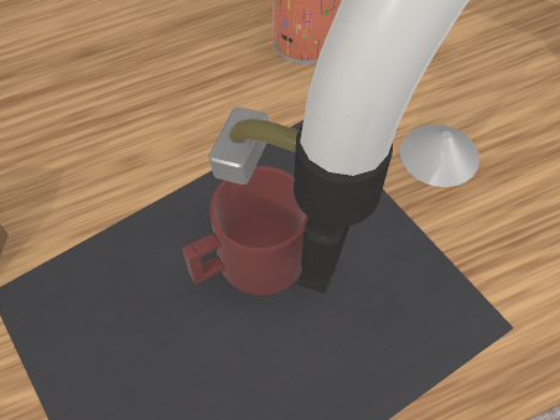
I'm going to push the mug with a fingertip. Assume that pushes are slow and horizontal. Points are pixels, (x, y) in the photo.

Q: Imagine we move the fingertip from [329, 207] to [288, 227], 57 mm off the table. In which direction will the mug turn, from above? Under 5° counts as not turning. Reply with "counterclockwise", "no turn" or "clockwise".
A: clockwise
